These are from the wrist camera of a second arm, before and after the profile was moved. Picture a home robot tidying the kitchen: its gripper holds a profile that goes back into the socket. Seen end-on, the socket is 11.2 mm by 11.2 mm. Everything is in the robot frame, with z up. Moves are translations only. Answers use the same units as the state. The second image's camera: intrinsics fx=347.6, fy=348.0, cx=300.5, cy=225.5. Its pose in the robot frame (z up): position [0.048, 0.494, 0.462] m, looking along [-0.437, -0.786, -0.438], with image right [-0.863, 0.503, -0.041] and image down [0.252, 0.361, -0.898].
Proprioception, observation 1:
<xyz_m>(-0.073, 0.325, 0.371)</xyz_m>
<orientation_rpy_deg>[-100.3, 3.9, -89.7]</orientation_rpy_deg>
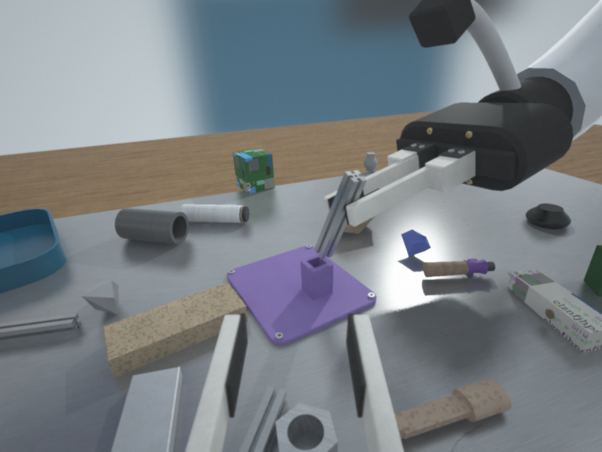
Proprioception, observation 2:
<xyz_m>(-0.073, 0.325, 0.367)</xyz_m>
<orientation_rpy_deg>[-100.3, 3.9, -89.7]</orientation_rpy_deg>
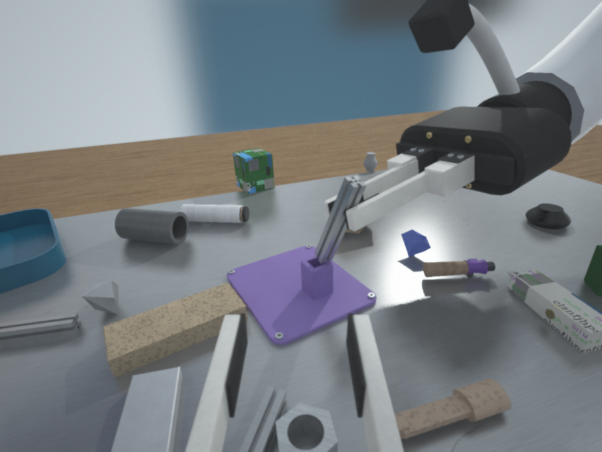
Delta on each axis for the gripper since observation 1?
(0.000, 0.000, -0.004)

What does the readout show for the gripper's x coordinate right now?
-0.073

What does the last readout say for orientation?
[-100.3, 3.9, -89.7]
